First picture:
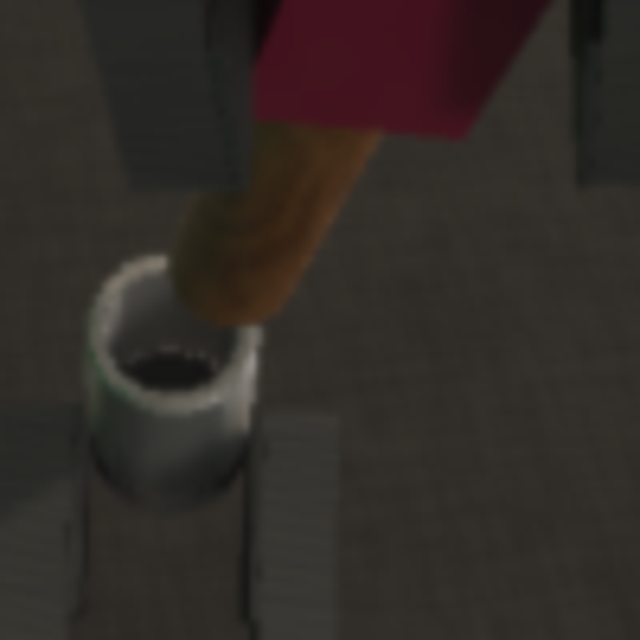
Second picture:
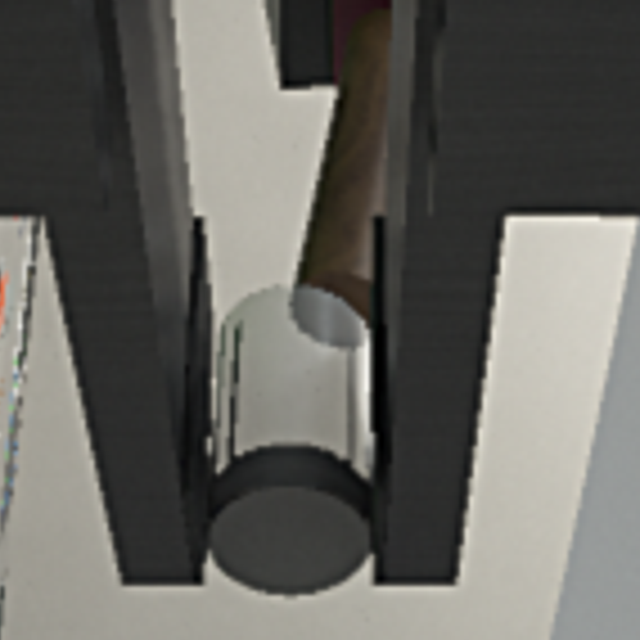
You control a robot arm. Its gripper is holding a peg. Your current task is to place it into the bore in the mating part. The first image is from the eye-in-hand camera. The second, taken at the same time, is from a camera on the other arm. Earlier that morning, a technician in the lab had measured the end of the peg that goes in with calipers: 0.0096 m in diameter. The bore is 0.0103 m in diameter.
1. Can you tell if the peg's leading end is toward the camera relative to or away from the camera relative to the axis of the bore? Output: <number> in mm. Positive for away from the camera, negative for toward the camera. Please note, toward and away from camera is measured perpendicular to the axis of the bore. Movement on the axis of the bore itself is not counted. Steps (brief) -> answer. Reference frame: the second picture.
The second picture: tip at (341, 311), bore at (293, 340)
The first picture: tip at (231, 265), bore at (171, 330)
Let g be the gap along the axis, d the offset away from the second picture's camera, and s the offset to the right in the second picture
s ≈ 4.2 mm
In the second picture it looks 2.8 mm out along the axis: 0.65 g - 0.76 d + 0.02 s = 2.8
In the first picture it looks 4.9 mm out along the axis: 0.39 g + 0.92 d = 4.9
Solving: g = 7.0 mm, d = 2.4 mm
Answer: 2.4

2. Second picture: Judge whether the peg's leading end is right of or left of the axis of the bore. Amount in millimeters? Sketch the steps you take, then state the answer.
Tip at (341, 311), bore at (293, 340)
Gap along the axis ≈ 6.9 mm
Pushed straight in, it lands at (341, 361)
Its miss has a component of 48.7 px right
Scale that way ≈ 11.48 px/mm
Offset = 48.7 / 11.48 = 4.2 mm
Answer: Right, 4.2 mm

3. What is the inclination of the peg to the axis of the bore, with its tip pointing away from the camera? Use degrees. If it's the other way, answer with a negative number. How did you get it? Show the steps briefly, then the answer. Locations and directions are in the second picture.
Tip at (341, 311)
30 mm back along its center line: (379, 110)
If it were straight, that would be at (340, 125)
The difference has a component of 17.0 px toward the camera
At about 8.07 px/mm, that's 17.0 / 8.07 = 2.1 mm
Its back end leans asin(2.1 / 30) = 4° that way, so its tip points away from the camera
Answer: 4

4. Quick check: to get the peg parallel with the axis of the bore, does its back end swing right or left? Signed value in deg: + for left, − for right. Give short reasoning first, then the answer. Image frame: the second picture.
Tip at (341, 311)
30 mm back along its center line: (379, 110)
If it were straight, that would be at (340, 125)
The difference has a component of 39.5 px right
At about 9.77 px/mm, that's 39.5 / 9.77 = 4.0 mm
Its back end leans asin(4.0 / 30) = 8° that way, so its tip points left
Answer: 8

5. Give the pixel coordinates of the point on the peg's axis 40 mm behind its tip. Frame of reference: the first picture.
(343, 38)

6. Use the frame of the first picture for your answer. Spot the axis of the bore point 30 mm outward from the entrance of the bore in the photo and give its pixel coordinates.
(177, 151)

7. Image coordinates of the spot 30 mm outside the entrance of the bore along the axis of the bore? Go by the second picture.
(297, 144)

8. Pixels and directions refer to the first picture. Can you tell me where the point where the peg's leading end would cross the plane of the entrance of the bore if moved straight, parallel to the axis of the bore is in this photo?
(228, 303)

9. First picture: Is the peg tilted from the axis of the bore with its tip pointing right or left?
Left

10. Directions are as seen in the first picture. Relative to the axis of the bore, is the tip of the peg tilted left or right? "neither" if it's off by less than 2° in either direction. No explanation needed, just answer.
Left

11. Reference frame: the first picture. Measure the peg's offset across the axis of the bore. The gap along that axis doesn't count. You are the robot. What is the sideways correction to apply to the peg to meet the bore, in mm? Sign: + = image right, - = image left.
-4.2 mm
